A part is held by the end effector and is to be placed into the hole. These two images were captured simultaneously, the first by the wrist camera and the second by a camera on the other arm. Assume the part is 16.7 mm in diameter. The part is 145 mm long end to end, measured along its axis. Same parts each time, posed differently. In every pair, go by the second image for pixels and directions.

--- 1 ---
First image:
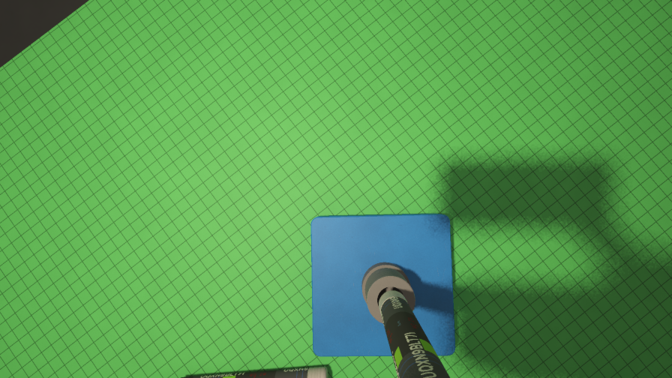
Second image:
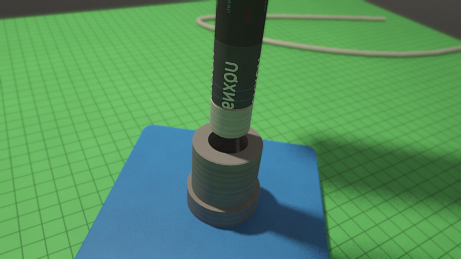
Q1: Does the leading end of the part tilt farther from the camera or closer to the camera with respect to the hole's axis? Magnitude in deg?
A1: 0°
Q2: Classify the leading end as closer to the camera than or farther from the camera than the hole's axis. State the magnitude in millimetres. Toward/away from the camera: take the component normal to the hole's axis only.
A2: 0 mm
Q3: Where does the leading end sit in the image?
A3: [229, 127]
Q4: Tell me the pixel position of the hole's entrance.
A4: [228, 140]
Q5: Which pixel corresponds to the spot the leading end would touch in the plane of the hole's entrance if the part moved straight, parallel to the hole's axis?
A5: [228, 140]

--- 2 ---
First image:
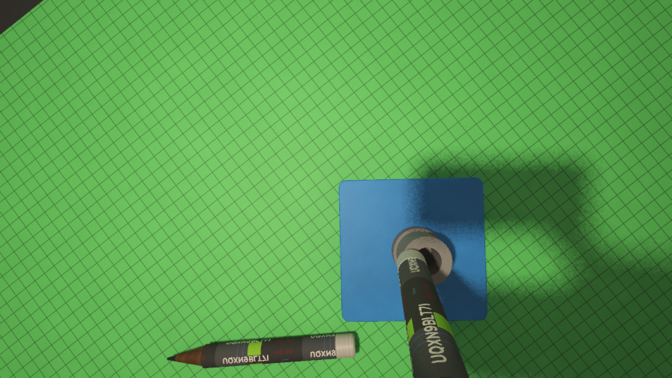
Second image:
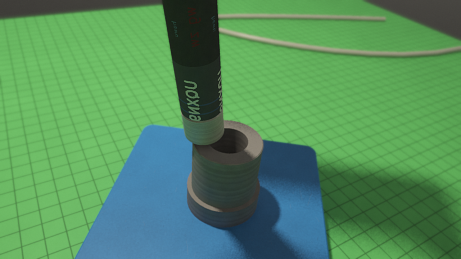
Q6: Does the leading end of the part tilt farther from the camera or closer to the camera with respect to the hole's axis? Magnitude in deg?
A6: Farther, 9°
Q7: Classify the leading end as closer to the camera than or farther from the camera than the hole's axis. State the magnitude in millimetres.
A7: Farther, 1 mm
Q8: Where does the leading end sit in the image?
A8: [204, 131]
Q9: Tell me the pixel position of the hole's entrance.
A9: [228, 140]
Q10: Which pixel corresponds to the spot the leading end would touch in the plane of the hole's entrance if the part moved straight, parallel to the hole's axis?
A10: [204, 136]

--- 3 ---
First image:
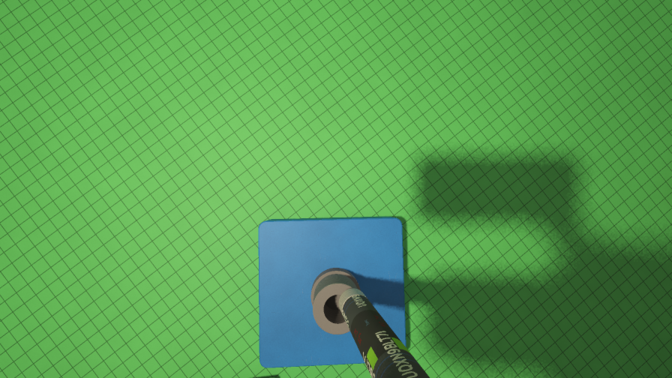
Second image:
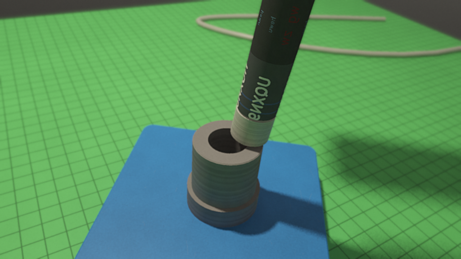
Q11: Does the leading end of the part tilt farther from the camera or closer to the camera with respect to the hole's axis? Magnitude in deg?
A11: Farther, 1°
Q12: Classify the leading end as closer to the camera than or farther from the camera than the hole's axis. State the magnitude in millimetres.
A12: Farther, 4 mm
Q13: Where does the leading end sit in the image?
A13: [249, 135]
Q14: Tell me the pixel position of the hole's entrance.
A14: [228, 140]
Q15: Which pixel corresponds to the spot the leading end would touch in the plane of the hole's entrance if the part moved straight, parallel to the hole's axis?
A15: [248, 137]

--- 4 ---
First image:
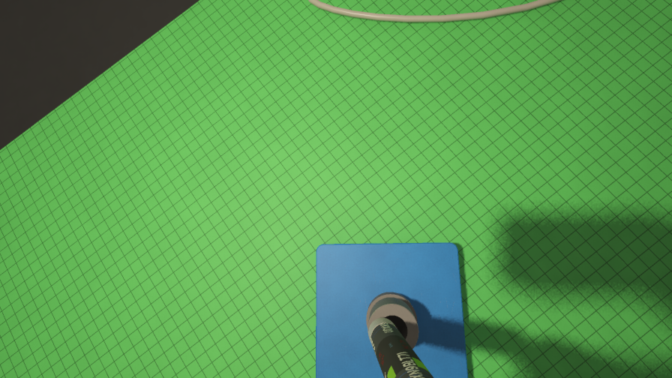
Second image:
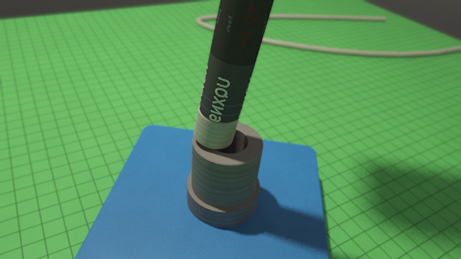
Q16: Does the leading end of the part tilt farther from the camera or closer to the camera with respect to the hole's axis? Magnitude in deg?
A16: Farther, 1°
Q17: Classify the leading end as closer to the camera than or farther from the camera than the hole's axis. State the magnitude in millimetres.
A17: 0 mm
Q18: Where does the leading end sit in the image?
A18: [213, 137]
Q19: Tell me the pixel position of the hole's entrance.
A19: [228, 140]
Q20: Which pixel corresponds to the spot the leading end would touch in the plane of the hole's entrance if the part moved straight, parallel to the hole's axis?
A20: [212, 139]

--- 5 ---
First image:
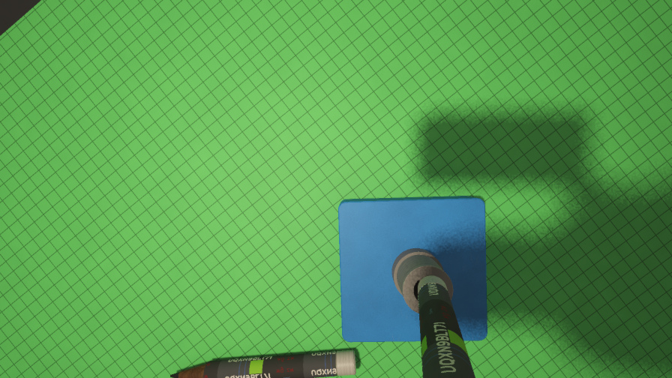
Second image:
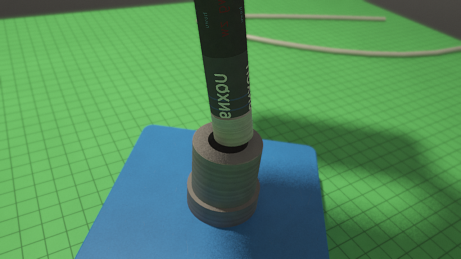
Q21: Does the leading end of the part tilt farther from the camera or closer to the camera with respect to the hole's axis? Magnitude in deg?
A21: Closer, 2°
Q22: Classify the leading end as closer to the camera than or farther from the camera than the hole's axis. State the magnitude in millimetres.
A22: Farther, 1 mm
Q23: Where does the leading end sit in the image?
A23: [233, 136]
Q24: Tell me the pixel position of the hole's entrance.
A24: [228, 140]
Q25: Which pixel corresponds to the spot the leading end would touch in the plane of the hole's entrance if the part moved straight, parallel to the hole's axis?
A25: [233, 138]

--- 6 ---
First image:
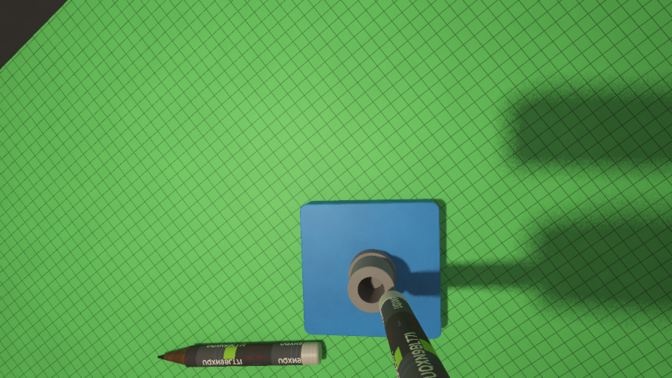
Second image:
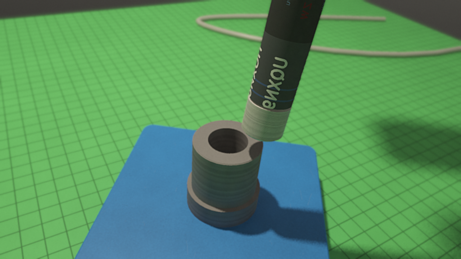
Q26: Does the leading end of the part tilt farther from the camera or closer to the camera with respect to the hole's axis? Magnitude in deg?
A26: Closer, 7°
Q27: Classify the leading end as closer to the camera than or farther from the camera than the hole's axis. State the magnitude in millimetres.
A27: Closer, 4 mm
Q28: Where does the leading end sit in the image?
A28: [261, 131]
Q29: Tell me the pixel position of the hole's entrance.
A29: [228, 140]
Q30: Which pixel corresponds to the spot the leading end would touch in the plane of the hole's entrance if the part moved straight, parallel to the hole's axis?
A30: [258, 151]
